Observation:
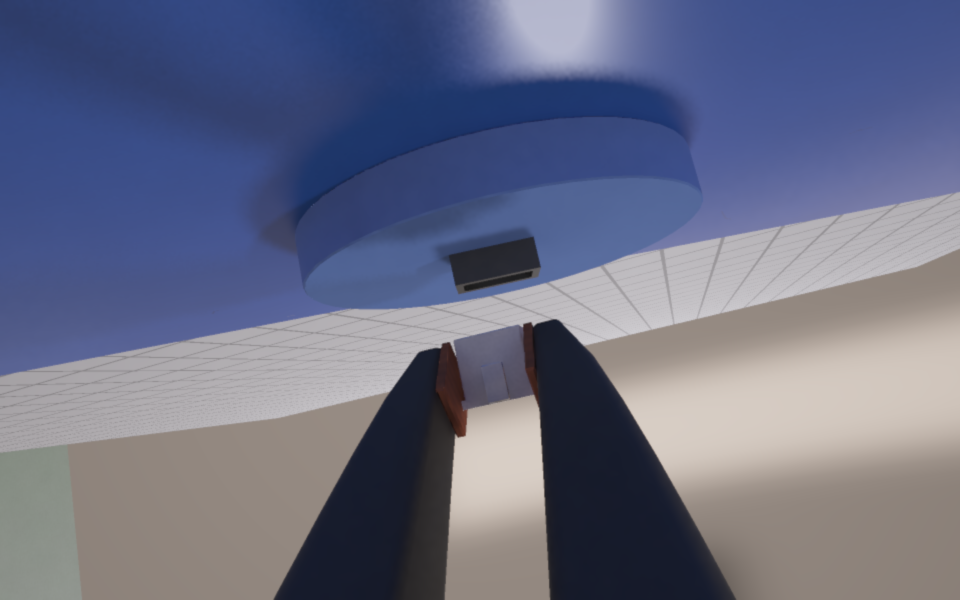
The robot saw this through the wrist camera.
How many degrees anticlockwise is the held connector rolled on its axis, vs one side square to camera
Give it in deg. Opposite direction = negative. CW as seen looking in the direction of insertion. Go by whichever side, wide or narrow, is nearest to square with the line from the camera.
11
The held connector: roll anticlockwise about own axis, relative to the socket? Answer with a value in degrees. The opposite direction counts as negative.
11
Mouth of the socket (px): (498, 281)
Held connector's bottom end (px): (488, 333)
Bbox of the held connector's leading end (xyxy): [452, 323, 523, 341]
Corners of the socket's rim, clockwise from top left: (463, 285), (533, 270), (531, 277), (465, 291)
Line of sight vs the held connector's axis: 83 degrees
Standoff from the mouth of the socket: 11.6 mm
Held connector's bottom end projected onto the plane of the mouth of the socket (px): (477, 284)
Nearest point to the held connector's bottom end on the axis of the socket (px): (508, 329)
